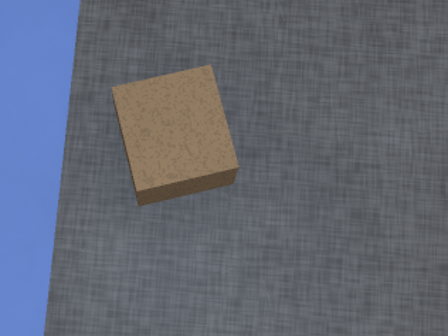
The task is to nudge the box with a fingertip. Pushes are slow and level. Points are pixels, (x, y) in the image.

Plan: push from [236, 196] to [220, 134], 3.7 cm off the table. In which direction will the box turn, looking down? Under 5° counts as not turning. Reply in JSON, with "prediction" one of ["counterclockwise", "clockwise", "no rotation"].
{"prediction": "counterclockwise"}
